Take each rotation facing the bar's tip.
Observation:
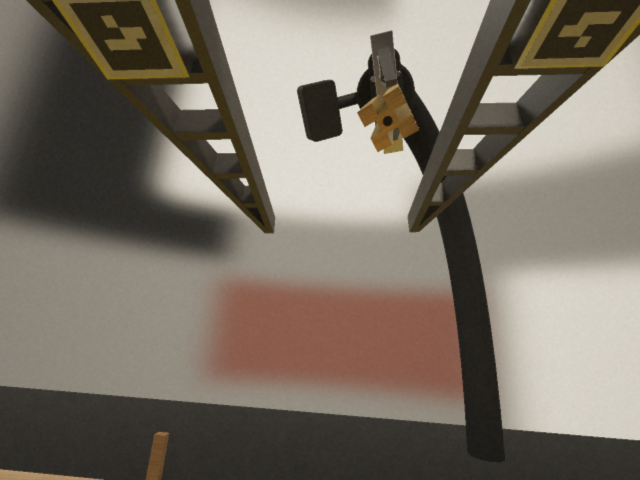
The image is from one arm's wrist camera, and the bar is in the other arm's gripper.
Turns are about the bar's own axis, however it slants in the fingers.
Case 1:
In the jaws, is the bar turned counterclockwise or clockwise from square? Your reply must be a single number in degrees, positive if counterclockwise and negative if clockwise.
20

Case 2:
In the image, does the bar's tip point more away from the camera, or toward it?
toward
